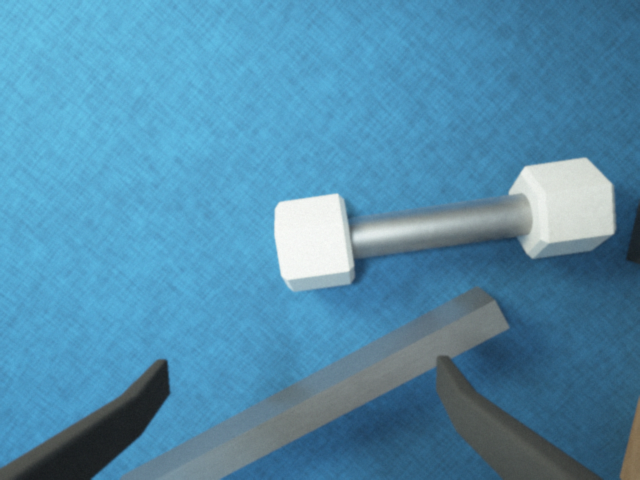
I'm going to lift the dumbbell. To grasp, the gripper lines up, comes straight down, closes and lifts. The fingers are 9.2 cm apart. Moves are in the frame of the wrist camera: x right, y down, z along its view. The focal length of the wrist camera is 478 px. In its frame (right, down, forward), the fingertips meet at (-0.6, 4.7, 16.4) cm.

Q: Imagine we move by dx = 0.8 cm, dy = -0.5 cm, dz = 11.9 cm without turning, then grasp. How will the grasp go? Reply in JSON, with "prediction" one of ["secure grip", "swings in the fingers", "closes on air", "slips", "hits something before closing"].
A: {"prediction": "closes on air"}

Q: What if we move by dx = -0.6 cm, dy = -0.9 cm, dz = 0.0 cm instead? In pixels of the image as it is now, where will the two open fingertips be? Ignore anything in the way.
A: (150, 352) and (417, 348)

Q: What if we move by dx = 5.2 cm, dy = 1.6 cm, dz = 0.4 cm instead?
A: (320, 417) and (582, 414)

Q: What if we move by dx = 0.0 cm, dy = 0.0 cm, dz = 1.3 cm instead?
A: (180, 367) and (428, 364)

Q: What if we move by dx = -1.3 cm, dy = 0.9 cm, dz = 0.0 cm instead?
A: (130, 402) and (397, 399)
